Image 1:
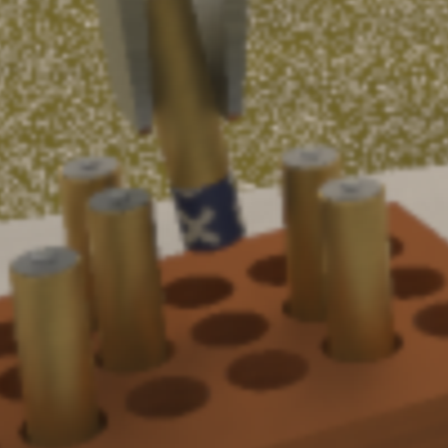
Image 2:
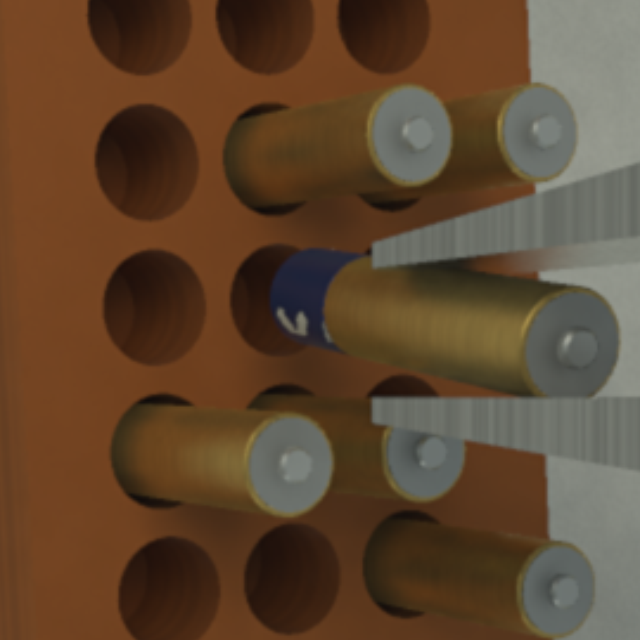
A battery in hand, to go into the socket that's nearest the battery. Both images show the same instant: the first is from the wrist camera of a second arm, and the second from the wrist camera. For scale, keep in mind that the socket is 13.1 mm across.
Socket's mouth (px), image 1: [230, 328]
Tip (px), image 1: [215, 240]
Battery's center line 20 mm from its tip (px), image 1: [188, 127]
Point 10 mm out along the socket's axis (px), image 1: [225, 272]
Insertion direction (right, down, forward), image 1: [0.06, 0.97, 0.25]
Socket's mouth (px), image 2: [279, 300]
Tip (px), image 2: [311, 296]
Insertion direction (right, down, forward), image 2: [-0.39, -0.03, 0.92]
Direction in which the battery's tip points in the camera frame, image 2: [-0.34, -0.15, 0.93]
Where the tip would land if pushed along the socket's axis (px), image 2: [244, 299]
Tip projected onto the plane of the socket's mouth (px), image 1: [222, 317]
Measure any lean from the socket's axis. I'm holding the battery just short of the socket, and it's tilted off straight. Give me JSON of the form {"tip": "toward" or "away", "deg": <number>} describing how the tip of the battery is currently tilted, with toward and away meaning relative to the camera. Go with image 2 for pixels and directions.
{"tip": "away", "deg": 3}
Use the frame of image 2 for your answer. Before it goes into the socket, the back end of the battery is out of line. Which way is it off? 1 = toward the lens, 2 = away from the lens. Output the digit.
1
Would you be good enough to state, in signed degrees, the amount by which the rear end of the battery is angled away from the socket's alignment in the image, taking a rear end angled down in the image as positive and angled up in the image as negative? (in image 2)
+7°
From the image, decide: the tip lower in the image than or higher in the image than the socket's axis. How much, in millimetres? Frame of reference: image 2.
0.3 mm higher
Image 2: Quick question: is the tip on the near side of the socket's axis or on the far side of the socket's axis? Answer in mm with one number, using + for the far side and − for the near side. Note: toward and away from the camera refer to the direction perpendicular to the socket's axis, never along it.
-4.6
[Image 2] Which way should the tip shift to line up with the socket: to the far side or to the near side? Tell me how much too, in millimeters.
4.6 mm to the far side
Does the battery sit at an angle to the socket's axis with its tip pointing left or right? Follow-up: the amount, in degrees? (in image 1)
8° right
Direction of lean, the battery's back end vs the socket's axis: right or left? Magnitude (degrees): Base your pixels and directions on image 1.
8° left
